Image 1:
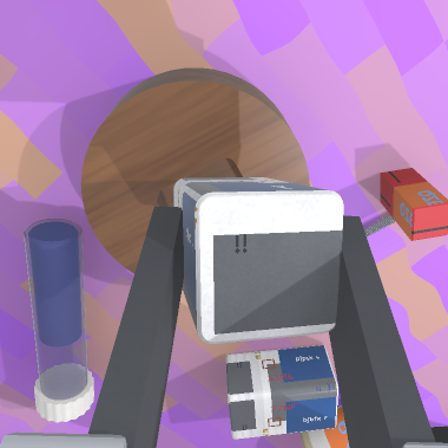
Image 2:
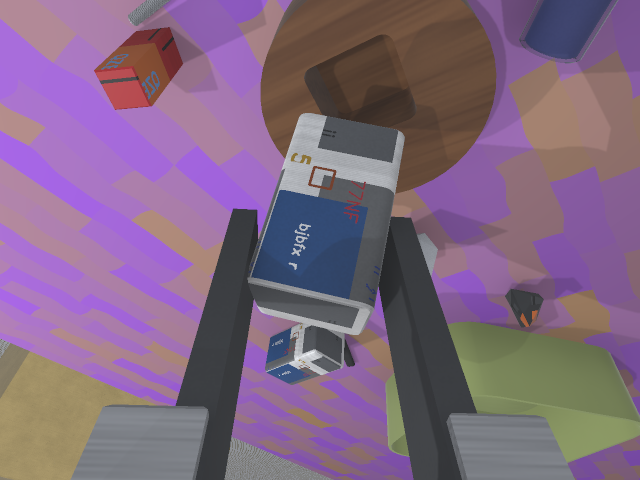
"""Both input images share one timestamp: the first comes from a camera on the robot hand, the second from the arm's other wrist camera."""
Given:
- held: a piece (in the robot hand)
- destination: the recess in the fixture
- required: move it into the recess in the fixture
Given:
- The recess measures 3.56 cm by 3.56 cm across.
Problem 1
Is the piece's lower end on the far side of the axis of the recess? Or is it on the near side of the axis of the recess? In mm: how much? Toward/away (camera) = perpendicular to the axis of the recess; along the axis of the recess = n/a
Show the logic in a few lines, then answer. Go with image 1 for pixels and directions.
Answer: Image 1: tip at (224,227), recess at (212,210)
Image 2: tip at (348,153), recess at (361,94)
Let g be the gap along the axis, d the offset away from image 1's camera, and s the offset to the right in image 1
s ≈ 4.2 mm
In image 1 it looks 6.1 mm out along the axis: 0.43 g + 0.9 d - 0.02 s = 6.1
In image 2 it looks 19.3 mm out along the axis: 0.44 g - 0.89 d - 0.07 s = 19.3
Solving: g = 29.7 mm, d = -7.3 mm
=> Near side, 7.3 mm
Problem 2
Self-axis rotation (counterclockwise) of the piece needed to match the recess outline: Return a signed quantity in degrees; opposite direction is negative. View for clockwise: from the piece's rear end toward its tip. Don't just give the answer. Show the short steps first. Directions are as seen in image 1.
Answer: Across its tip, its midline runs from (224,180) to (225,273)
Matched to the recess, that would run from (200,187) to (247,265)
So it's rolled about 30° clockwise
=> 30
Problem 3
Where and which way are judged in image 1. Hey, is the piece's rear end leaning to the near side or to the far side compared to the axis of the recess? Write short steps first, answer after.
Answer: Tip at (224,227)
50 mm back along its center line: (262,259)
If it were straight, that would be at (231,318)
The difference has a component of 49.7 px to the near side
At about 3.28 px/mm, that's 49.7 / 3.28 = 15.2 mm
Its rear end leans asin(15.2 / 50) = 18° that way, so its tip points to the far side
=> Near side
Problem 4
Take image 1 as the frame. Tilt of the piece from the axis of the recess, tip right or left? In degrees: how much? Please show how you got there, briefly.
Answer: Tip at (224,227)
50 mm back along its center line: (262,259)
If it were straight, that would be at (231,318)
The difference has a component of 32.9 px right
At about 3.99 px/mm, that's 32.9 / 3.99 = 8.2 mm
Its rear end leans asin(8.2 / 50) = 9° that way, so its tip points left
=> Left, 9°
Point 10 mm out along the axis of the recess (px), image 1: (213,221)
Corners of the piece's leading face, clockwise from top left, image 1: (175,180), (270,179), (269,270), (178,276)
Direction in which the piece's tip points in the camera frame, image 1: [-0.25, -0.19, 0.95]
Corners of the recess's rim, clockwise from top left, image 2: (300,72), (389,29), (419,115), (339,146)
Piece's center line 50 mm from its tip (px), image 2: (315,284)
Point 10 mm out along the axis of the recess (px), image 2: (361,107)
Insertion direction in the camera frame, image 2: [0.07, -0.72, 0.69]
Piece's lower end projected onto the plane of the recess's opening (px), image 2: (349,111)
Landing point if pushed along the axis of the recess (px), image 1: (222,193)
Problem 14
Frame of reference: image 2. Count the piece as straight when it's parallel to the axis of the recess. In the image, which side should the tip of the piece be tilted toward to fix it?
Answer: Left
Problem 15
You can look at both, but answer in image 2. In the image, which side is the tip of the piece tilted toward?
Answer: Right
